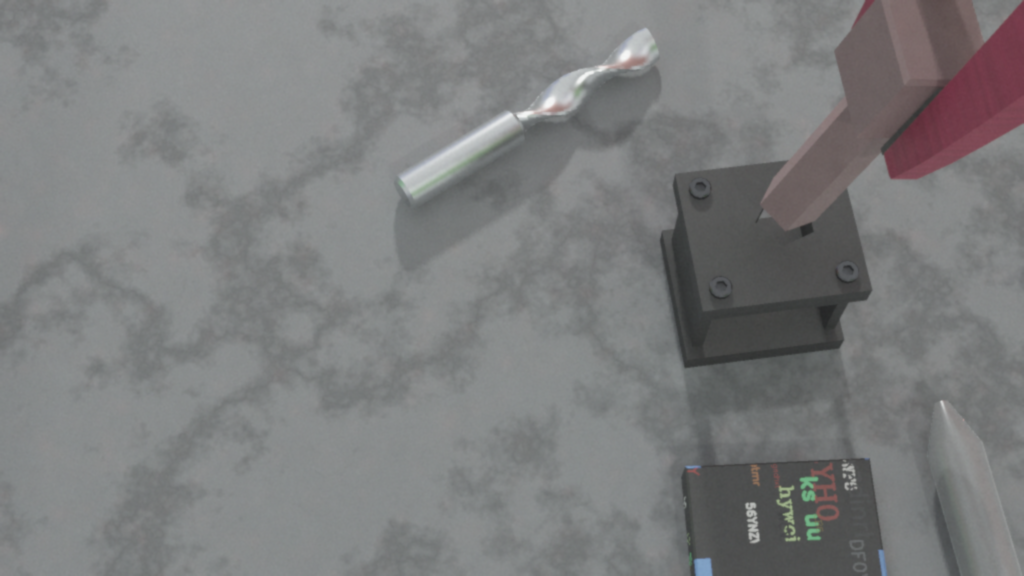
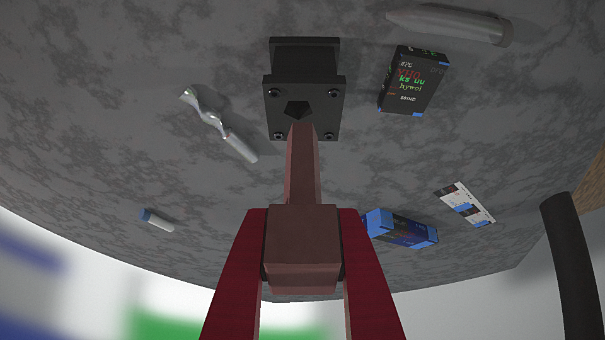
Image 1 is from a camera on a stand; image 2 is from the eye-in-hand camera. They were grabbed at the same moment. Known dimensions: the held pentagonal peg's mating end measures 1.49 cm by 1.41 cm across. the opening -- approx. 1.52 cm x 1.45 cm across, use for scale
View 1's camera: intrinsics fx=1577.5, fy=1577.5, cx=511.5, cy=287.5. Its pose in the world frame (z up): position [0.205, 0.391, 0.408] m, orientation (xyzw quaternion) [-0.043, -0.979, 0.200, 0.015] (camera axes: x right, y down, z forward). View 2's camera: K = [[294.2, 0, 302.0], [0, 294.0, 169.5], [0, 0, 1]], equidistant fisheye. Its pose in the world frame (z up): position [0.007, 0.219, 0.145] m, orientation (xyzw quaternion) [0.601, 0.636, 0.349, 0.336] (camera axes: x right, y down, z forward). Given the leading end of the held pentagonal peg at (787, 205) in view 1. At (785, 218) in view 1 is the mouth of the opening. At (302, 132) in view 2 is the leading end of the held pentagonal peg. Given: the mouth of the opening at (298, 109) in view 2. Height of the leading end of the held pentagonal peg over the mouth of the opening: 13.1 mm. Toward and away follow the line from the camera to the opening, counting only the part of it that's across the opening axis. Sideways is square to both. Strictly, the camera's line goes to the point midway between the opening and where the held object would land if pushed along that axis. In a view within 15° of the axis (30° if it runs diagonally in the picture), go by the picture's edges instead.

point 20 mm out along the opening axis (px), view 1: (799, 183)
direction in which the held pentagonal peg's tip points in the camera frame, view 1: [-0.26, 0.40, 0.88]
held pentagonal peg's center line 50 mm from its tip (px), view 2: (302, 214)
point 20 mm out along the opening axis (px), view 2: (297, 140)
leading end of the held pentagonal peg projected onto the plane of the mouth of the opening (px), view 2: (302, 112)
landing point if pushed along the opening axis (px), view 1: (778, 227)

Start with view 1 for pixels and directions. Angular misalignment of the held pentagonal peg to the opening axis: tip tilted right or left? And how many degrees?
left, 13 degrees

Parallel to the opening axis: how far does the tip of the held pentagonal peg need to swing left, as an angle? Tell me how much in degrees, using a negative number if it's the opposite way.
-13

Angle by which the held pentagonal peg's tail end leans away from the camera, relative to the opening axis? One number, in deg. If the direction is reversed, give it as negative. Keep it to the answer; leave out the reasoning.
7

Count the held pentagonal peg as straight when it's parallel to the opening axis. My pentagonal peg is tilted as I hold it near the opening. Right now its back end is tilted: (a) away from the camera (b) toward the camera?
a

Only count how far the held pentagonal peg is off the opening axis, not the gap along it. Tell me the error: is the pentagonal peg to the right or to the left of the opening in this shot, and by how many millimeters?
To the left, 0.8 millimeters

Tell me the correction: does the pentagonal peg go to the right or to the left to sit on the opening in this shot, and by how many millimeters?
To the right, 0.8 millimeters

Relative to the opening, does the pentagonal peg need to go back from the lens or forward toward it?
Back from the lens, 3.1 mm.

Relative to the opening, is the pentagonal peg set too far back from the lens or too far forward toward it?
Too far forward toward the lens, 3.1 mm.
